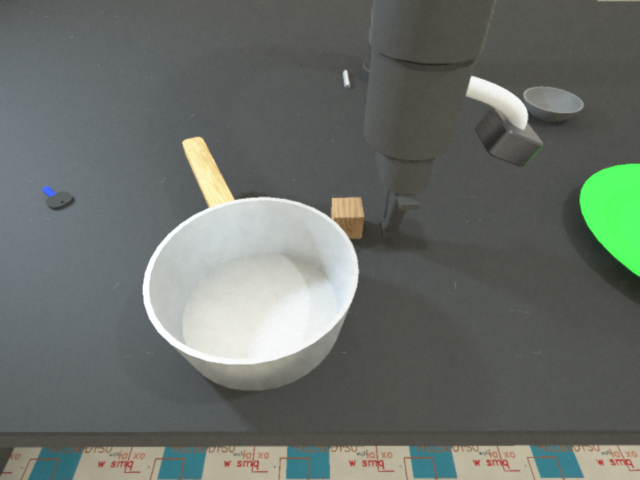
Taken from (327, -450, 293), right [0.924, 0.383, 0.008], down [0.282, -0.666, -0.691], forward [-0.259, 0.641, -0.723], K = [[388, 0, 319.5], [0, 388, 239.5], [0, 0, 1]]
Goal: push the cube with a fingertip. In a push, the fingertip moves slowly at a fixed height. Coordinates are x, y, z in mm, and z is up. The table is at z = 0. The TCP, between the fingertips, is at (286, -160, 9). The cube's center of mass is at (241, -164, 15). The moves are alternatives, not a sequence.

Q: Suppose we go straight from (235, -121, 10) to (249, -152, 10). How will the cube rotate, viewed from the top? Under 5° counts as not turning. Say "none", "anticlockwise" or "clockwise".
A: clockwise

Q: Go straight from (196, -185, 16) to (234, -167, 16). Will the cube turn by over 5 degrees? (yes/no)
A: no

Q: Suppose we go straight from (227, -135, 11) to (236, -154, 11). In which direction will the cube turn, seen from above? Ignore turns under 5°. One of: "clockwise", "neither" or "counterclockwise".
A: neither

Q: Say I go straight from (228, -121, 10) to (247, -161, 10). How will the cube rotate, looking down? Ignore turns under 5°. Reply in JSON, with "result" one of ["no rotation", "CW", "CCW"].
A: {"result": "CW"}

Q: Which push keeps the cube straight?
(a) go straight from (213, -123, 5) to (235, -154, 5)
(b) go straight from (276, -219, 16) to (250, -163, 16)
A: (a)

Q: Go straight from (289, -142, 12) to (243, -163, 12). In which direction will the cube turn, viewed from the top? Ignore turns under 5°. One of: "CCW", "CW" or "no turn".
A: no turn

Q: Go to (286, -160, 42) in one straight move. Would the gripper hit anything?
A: No.

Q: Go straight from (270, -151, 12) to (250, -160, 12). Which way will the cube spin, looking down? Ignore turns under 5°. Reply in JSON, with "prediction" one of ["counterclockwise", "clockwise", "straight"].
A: {"prediction": "straight"}

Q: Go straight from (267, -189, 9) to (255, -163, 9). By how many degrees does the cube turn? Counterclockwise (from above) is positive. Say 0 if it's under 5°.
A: 46

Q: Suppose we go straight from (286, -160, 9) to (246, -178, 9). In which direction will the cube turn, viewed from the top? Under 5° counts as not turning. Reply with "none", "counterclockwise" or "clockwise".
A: clockwise
